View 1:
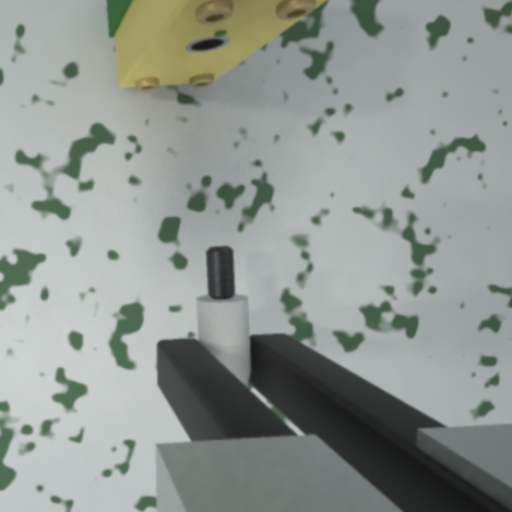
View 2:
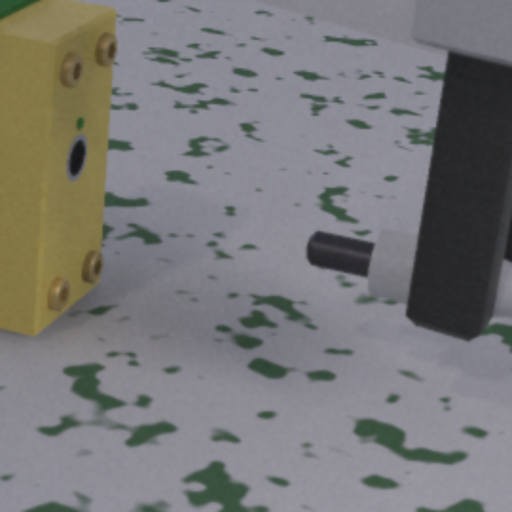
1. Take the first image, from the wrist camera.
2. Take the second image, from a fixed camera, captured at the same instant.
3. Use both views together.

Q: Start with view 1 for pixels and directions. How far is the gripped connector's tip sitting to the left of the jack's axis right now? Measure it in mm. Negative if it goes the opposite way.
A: -0.5
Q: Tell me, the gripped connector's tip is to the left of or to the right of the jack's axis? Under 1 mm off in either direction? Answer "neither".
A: neither
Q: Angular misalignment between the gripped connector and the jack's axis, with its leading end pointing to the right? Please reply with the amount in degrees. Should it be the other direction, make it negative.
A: 0
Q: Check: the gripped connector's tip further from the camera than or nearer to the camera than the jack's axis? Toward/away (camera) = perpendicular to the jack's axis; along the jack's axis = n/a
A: Further
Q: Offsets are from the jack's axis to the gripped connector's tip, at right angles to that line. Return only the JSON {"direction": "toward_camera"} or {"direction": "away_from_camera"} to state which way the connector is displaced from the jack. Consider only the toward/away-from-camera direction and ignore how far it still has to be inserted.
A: {"direction": "away_from_camera"}
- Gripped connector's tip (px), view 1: [219, 246]
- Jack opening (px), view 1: [207, 44]
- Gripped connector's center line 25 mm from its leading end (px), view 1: [224, 361]
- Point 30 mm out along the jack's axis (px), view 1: [214, 206]
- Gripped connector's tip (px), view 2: [310, 246]
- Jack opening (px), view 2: [76, 157]
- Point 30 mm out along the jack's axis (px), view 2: [254, 195]
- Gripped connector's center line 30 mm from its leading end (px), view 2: [500, 289]
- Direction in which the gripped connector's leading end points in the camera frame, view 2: [-0.92, -0.17, 0.36]
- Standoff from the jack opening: 38.5 mm
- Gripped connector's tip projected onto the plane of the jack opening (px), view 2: [84, 197]
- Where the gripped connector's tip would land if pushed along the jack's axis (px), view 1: [210, 58]
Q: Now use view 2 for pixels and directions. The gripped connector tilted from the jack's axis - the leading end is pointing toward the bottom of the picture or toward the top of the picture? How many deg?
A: 0 degrees
